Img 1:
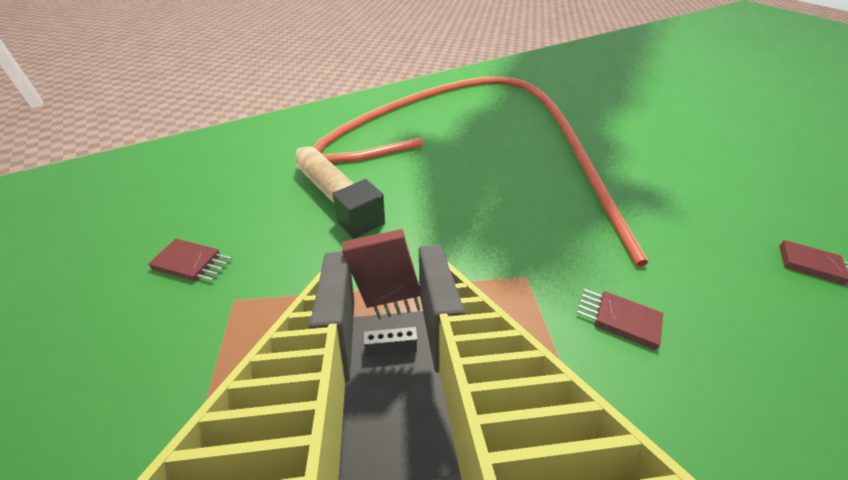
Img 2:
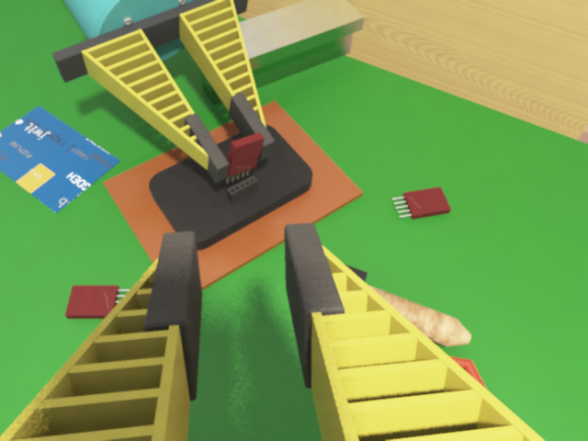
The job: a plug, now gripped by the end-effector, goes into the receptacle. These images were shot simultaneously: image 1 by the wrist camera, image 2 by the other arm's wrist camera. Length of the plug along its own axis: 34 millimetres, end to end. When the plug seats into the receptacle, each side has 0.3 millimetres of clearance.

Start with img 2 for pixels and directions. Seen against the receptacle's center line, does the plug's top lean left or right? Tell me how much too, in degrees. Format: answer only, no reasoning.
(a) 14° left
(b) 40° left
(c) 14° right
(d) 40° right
c

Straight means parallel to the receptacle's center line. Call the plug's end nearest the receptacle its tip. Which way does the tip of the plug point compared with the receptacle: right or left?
Left

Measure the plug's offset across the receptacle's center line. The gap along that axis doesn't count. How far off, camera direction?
3.1 mm too close to the camera.

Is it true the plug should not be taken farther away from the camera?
No

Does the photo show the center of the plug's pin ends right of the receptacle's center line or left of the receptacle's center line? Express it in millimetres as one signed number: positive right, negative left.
-2.5
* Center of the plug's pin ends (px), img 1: (399, 313)
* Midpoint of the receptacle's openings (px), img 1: (390, 335)
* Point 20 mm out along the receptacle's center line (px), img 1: (388, 302)
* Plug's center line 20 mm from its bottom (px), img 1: (384, 273)
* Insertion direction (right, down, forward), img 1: [-0.02, 0.71, 0.70]
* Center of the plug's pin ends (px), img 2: (237, 178)
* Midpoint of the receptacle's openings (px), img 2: (242, 185)
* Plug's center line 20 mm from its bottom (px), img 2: (243, 156)
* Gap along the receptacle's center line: 10.8 mm
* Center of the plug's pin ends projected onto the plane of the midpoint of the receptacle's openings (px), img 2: (238, 189)
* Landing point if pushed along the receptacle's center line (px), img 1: (400, 330)
